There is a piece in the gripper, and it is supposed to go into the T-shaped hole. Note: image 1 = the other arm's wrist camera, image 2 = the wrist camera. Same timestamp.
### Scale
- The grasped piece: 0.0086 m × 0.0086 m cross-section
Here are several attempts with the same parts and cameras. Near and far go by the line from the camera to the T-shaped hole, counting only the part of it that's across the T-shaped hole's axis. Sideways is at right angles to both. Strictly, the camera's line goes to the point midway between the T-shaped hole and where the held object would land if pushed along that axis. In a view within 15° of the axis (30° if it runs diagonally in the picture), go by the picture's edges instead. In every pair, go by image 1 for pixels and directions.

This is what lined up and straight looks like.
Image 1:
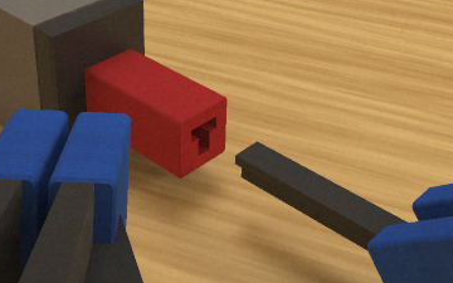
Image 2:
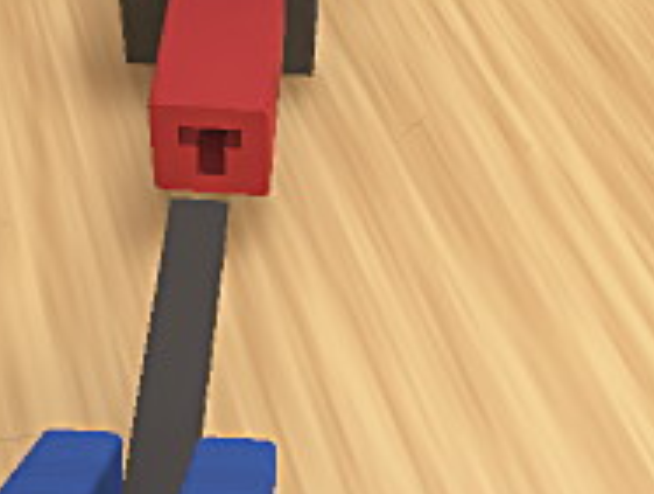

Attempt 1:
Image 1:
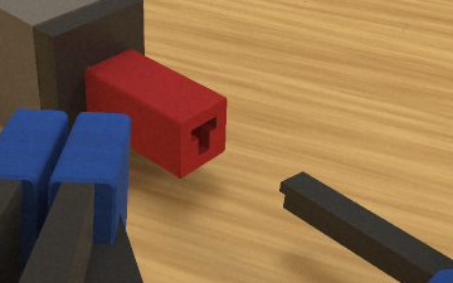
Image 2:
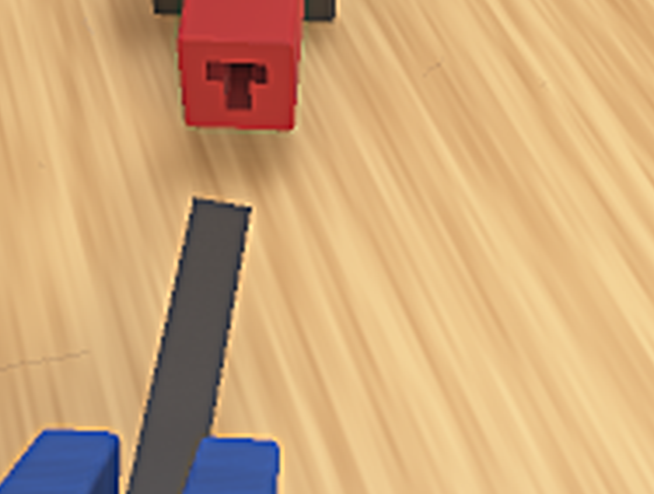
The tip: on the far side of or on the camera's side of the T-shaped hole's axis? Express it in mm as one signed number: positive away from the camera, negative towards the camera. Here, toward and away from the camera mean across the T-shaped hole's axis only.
0.8
